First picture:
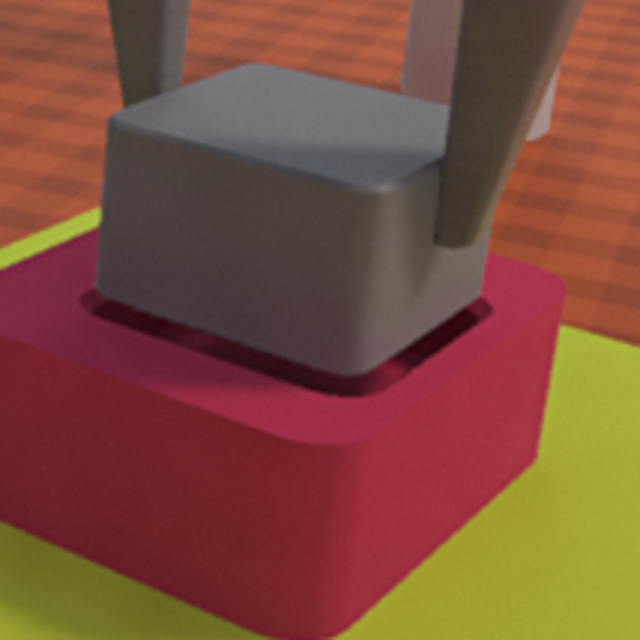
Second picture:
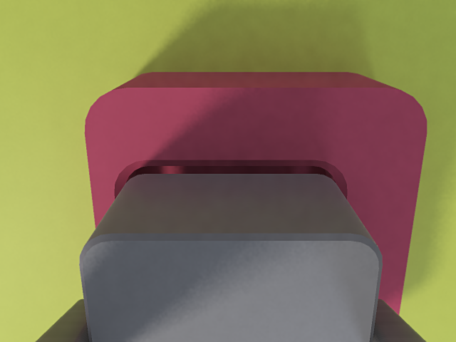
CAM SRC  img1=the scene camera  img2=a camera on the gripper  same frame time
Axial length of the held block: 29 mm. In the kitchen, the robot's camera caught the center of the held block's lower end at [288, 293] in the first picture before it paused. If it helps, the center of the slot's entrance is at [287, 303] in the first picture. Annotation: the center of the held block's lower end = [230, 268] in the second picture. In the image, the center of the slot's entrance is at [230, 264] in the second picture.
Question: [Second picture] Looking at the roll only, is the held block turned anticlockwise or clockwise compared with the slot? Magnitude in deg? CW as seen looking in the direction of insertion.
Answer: 0°
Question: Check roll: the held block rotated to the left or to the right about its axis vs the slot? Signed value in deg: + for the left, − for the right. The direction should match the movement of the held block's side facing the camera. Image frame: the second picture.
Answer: 0
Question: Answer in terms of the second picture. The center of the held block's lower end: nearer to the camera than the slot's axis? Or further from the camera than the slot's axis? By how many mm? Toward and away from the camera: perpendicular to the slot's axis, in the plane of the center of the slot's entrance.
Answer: nearer, 0.1 mm
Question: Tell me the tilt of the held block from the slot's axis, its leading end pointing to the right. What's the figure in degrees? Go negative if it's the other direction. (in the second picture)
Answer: 0
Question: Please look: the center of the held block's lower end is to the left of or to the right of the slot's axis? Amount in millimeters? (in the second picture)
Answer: 0.0 mm
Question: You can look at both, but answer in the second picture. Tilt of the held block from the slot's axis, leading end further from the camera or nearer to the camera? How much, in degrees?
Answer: 0°
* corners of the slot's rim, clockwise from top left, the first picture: [77, 304], [234, 227], [492, 303], [354, 399]
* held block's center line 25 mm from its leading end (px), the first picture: [306, 142]
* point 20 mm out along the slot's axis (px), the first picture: [301, 184]
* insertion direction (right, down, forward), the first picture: [-0.05, 0.94, 0.35]
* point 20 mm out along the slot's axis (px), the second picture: [230, 320]
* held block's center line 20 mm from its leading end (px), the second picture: [230, 326]
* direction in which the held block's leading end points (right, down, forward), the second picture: [0.00, -0.32, 0.95]
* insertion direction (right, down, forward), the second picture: [0.00, -0.32, 0.95]
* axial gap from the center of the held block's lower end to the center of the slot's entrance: 1.9 mm
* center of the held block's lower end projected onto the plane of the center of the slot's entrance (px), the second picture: [230, 264]
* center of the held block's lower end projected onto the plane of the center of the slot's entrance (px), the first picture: [287, 304]
